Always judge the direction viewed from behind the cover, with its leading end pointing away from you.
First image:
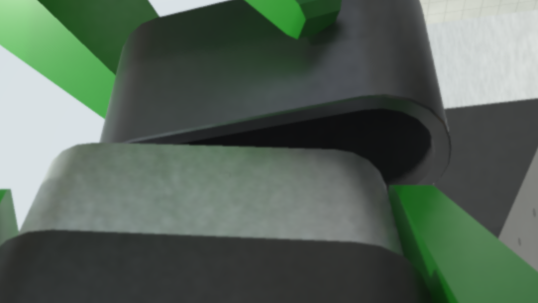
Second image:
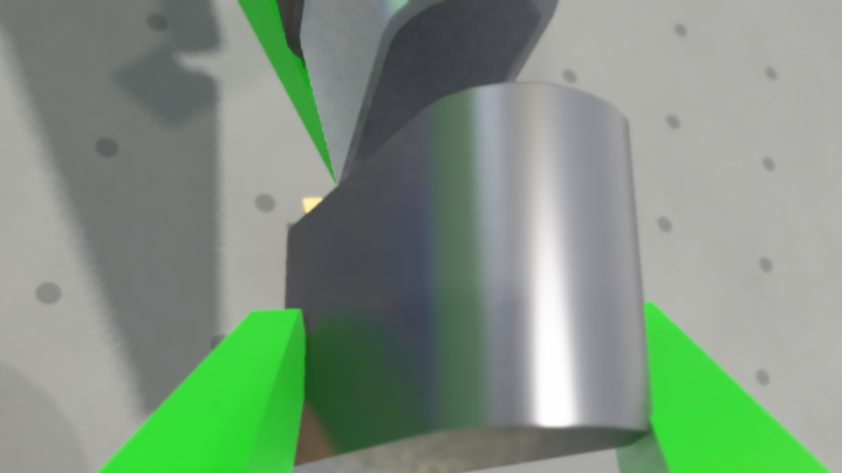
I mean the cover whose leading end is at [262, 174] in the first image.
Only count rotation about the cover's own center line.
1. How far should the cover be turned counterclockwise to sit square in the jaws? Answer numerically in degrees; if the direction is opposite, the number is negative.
32
